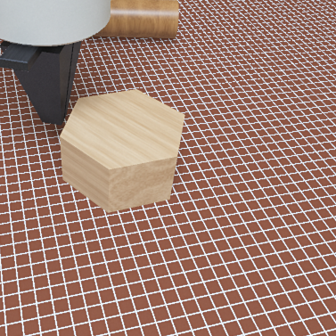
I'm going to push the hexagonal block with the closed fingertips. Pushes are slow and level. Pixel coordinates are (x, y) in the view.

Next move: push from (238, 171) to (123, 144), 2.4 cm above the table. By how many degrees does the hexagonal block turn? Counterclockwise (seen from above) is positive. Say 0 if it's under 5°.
0
